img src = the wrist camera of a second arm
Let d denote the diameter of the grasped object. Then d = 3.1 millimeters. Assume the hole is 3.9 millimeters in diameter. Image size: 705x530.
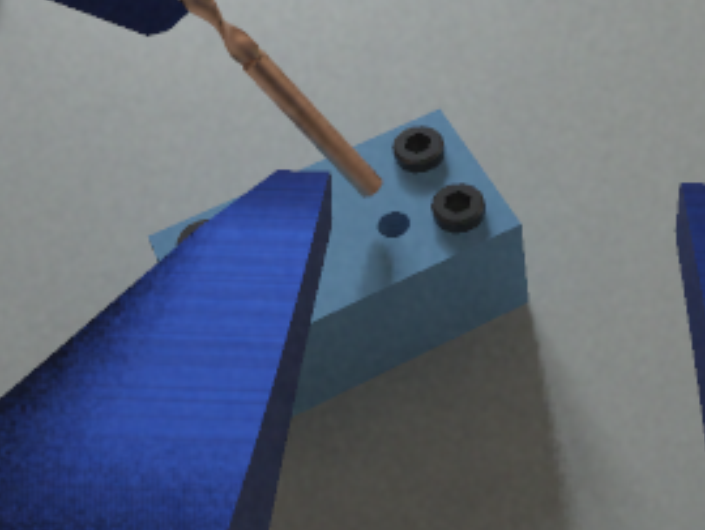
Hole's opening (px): [393, 224]
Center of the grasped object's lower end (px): [373, 189]
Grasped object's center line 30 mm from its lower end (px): [205, 8]
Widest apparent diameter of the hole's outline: 33 px
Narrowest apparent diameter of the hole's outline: 25 px
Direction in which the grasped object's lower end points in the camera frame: [0.57, 0.68, 0.46]
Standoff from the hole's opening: 3 mm
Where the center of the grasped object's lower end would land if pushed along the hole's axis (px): [377, 207]
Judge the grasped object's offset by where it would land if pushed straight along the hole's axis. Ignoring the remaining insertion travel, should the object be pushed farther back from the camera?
No.
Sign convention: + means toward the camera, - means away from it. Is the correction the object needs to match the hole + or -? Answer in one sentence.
The correction is +.
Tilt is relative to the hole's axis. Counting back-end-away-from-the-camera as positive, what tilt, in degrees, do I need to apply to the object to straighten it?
-19 degrees
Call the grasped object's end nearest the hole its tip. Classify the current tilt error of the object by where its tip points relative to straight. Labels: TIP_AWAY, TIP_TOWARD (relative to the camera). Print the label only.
TIP_TOWARD
